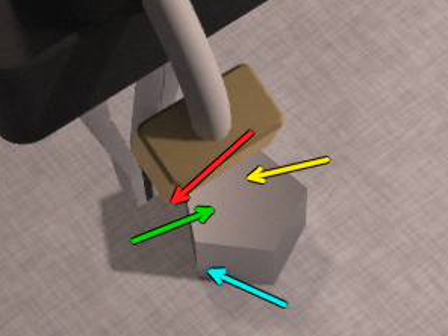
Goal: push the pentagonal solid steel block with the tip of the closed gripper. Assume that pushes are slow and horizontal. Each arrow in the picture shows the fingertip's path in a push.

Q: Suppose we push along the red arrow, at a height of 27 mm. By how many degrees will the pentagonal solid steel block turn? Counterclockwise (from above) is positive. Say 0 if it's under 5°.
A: 15
